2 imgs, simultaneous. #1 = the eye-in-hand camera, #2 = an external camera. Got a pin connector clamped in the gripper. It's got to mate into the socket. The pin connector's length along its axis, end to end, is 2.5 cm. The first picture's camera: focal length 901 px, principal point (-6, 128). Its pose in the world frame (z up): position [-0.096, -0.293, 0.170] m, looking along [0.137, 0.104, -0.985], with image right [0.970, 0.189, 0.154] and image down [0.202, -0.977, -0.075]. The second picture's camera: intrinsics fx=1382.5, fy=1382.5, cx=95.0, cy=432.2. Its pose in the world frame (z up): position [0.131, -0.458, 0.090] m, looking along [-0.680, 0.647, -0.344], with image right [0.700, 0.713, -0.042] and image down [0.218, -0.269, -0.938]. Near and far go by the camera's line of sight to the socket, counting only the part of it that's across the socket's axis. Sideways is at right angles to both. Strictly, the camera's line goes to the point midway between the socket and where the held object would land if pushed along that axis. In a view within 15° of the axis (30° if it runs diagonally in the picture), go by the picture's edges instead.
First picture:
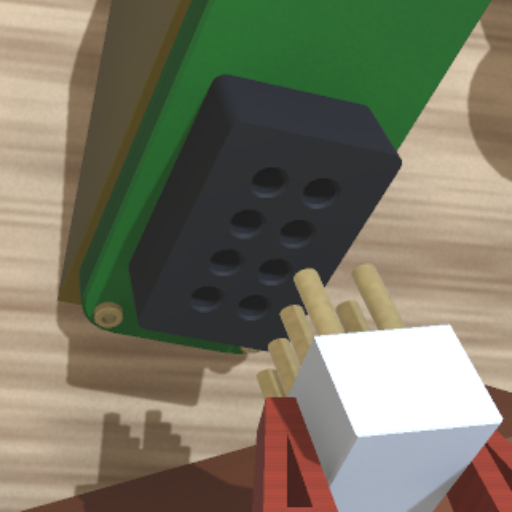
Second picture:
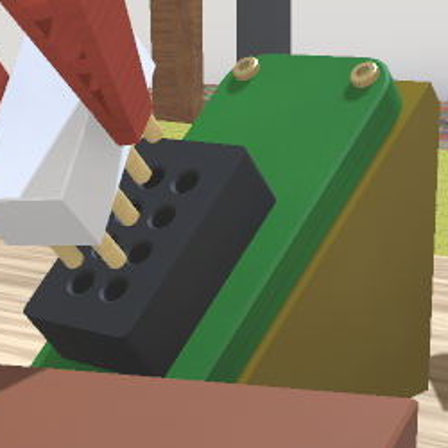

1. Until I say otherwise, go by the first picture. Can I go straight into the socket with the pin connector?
No. Swing the pin connector's back end 2° left and 10° towards the camera, pivoting on its leading end. Twist it 14° clockwise, as seen from its back end. Shift the pin connector 3 mm left and 5 mm towards the camera. Then guide it straight in.
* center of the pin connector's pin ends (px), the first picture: (311, 326)
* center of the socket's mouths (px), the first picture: (261, 248)
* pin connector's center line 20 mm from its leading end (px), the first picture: (369, 459)
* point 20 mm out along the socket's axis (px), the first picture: (297, 350)
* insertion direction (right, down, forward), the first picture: [0.00, -0.57, 0.82]
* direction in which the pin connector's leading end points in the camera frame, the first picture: [-0.10, -0.68, 0.73]
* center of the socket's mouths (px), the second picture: (133, 231)
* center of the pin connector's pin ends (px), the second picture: (115, 197)
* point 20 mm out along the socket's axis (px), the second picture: (75, 152)
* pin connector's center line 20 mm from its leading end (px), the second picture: (58, 125)
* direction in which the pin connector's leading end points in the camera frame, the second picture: [0.44, 0.41, 0.79]
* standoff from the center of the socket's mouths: 12 mm
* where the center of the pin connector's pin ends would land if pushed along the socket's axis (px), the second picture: (150, 245)
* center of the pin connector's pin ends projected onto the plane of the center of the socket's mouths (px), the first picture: (288, 265)
